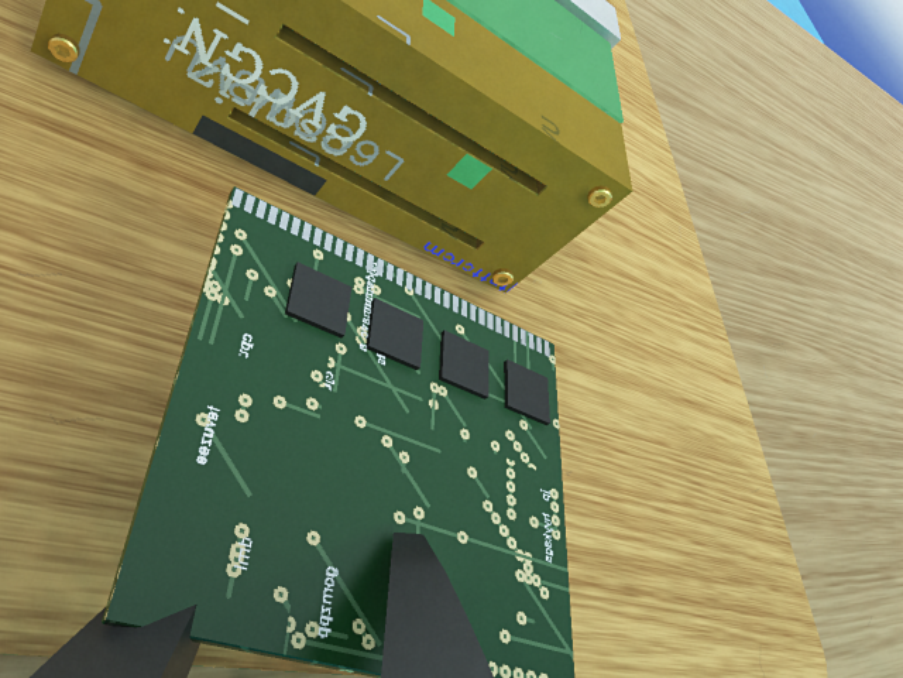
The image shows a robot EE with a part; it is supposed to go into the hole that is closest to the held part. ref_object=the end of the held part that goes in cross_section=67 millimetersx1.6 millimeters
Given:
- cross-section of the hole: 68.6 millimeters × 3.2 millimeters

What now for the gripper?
Move the part 3 mm away from the viewer. Then guide it straight in.
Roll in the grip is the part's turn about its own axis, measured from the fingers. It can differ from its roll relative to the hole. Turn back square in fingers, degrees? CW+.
-31°
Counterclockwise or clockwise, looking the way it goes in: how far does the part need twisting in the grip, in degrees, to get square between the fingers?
counterclockwise, 31 degrees
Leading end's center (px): [410, 275]
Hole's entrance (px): [423, 118]
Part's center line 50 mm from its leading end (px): [387, 548]
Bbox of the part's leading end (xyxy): [237, 189, 549, 344]
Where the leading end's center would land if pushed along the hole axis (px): [423, 107]
